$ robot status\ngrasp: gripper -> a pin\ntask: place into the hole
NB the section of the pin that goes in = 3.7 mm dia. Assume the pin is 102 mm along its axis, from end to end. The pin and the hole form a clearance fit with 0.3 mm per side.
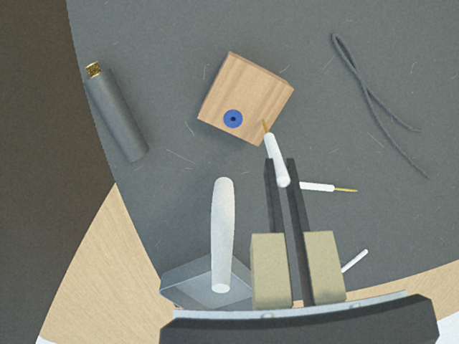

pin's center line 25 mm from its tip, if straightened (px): (266,129)
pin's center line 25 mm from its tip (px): (266,129)
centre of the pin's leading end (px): (262,119)
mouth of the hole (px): (233,119)
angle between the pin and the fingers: 14°
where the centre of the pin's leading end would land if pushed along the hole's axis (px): (262,118)
